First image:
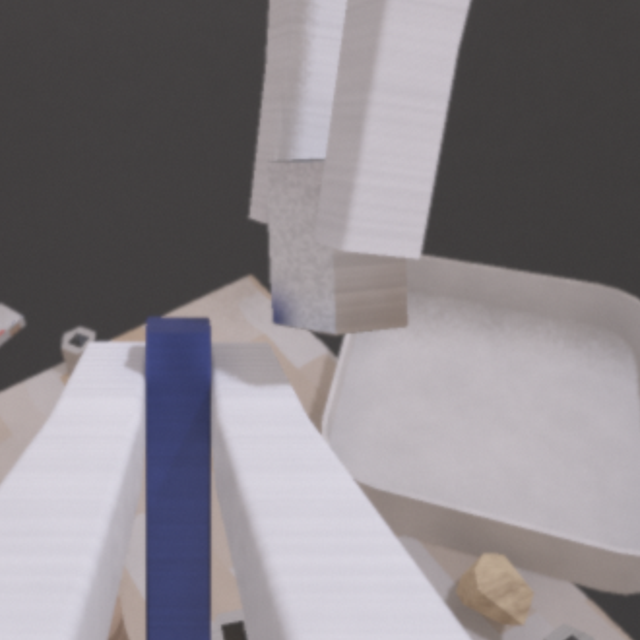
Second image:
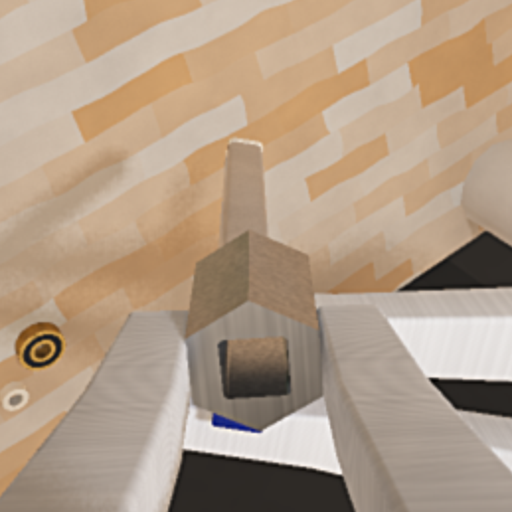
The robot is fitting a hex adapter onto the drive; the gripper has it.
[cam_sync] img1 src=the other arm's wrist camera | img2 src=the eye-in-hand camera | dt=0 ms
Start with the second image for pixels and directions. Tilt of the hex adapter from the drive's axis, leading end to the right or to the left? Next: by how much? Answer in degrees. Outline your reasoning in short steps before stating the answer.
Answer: Leading end at (254, 287)
20 mm back along its center line: (254, 353)
If it were straight, that would be at (256, 348)
The difference has a component of 1.4 px to the left
At about 6.79 px/mm, that's 1.4 / 6.79 = 0.2 mm
Its back end leans asin(0.2 / 20) = 1° that way, so its leading end points to the right
=> 1 deg right

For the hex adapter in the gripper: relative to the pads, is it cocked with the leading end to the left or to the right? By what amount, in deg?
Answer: 1 deg right

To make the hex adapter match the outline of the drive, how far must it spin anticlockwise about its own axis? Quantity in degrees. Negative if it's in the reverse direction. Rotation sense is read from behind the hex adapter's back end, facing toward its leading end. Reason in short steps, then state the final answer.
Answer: Across its leading end, its midline runs from (199, 290) to (310, 283)
Matched to the drive, that would run from (199, 278) to (309, 295)
So it's rolled about 15° anticlockwise
=> -15

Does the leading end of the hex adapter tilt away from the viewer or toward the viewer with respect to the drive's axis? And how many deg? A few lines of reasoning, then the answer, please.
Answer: If it were straight, the hex adapter would be seen about 26° from end-on
It's seen about 29° from end-on
Its back end leans 29 - 26 = 3° away from the viewer, so its leading end points toward the viewer
=> 3 deg toward

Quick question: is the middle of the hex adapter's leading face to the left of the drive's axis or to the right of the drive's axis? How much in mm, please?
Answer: 2.5 mm right

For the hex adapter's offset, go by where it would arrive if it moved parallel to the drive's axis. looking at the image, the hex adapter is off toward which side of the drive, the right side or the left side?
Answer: the right side

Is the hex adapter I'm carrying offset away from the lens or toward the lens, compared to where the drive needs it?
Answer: It's offset toward the lens.

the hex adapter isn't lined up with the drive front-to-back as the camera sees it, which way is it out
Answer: forward, toward the camera
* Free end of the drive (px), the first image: (178, 324)
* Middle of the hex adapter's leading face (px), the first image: (341, 317)
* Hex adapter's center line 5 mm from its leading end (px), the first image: (340, 284)
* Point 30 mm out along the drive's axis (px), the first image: (178, 120)
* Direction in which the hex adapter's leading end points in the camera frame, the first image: [0.04, 1.00, 0.06]
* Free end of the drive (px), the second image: (241, 408)
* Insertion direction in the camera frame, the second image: [0.00, -0.29, 0.96]
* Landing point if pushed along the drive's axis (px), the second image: (254, 285)
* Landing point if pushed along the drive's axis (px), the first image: (341, 321)

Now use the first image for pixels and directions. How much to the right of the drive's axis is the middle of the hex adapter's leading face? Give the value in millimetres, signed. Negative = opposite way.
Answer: +24.1

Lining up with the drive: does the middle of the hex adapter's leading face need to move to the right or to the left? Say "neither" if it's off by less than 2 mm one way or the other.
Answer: Left

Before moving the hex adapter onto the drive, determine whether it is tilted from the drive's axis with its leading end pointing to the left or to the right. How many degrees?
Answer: 3 deg right
